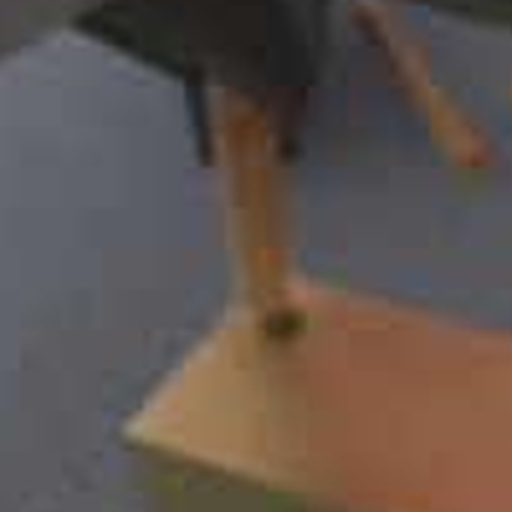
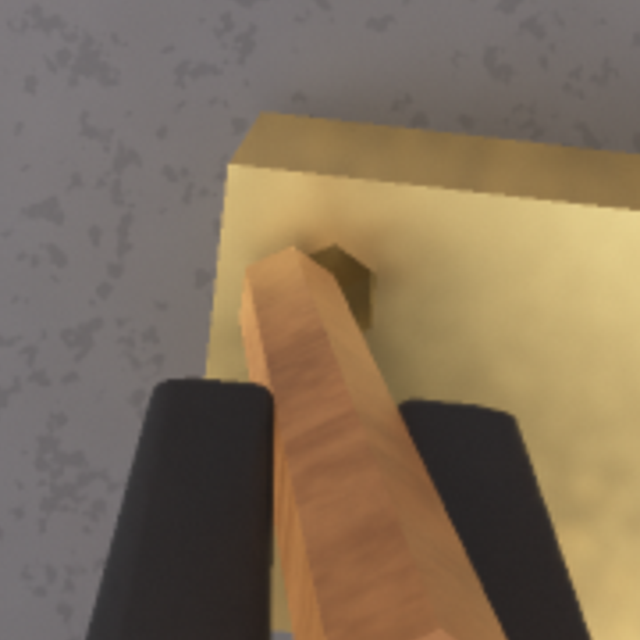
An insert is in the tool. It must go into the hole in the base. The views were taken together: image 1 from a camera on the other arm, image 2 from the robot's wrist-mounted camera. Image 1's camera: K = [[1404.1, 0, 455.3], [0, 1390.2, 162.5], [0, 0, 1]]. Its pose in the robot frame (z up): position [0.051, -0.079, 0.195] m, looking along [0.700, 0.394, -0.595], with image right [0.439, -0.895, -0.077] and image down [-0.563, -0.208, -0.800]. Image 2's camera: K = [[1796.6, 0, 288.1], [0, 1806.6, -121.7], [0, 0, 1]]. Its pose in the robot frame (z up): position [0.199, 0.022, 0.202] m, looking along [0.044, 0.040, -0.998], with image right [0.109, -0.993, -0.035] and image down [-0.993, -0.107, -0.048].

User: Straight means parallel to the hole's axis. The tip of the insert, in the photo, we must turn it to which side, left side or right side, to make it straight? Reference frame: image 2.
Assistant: right
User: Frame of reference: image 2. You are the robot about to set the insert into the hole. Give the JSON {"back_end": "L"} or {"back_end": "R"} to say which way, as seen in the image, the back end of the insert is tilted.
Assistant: {"back_end": "R"}
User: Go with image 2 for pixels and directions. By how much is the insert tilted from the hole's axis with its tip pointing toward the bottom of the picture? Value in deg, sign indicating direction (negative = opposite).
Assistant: -1
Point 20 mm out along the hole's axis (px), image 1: (262, 220)
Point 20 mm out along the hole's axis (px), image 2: (325, 348)
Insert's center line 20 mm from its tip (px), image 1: (250, 196)
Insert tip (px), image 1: (261, 298)
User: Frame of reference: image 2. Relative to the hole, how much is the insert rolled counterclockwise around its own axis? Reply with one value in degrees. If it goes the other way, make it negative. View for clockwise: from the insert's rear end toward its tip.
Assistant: 0
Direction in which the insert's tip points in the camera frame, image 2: [-0.06, 0.04, 1.00]
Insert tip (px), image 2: (286, 297)
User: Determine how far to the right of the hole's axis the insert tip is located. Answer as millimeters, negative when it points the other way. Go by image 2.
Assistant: -3
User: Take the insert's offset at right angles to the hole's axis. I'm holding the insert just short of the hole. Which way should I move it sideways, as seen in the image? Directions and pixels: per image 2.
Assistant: Right.
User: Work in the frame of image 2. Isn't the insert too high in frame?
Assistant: Yes
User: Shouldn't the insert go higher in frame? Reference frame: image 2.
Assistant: No
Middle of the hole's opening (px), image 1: (283, 323)
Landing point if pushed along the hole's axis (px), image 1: (265, 317)
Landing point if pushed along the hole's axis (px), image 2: (288, 288)
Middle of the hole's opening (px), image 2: (329, 296)
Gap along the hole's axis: 4 mm
